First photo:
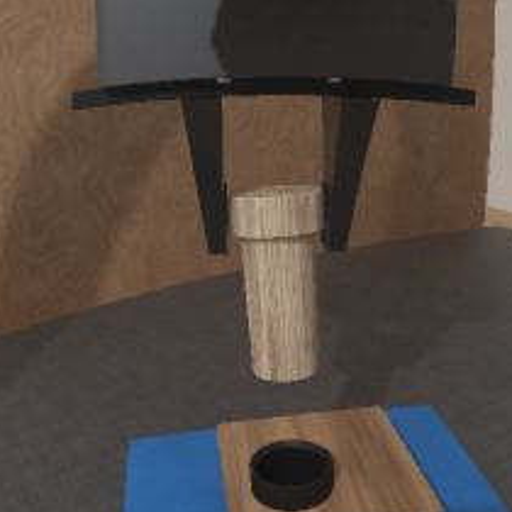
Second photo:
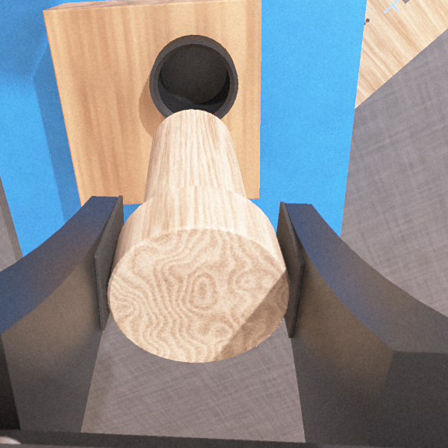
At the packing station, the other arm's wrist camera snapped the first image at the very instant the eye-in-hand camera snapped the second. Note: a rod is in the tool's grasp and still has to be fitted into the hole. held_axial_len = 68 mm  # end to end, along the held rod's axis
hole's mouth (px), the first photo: [291, 462]
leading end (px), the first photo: [286, 367]
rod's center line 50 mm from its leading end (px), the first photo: [277, 239]
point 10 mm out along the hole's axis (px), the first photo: [290, 441]
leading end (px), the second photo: [192, 148]
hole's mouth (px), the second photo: [193, 85]
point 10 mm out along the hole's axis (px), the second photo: [193, 93]
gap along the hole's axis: 3.75 cm
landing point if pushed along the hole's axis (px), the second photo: [193, 111]
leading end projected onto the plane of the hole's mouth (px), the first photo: [289, 448]
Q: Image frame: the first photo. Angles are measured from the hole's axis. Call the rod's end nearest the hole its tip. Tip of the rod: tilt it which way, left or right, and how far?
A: 2° to the left
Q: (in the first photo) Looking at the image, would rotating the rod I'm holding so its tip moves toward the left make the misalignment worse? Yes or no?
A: No
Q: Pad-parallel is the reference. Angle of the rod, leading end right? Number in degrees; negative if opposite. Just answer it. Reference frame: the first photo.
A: +3
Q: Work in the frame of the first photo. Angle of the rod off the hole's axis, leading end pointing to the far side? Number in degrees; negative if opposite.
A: -2
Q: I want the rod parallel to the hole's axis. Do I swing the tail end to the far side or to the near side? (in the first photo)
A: near side
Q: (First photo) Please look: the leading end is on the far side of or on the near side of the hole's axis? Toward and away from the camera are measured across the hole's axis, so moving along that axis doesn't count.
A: far side
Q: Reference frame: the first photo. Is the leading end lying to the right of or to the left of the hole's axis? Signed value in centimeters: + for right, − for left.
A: -0.07
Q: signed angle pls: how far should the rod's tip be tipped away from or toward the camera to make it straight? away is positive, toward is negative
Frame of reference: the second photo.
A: +2°
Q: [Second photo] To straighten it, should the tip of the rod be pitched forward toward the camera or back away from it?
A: The tip should be pitched back away from the camera.
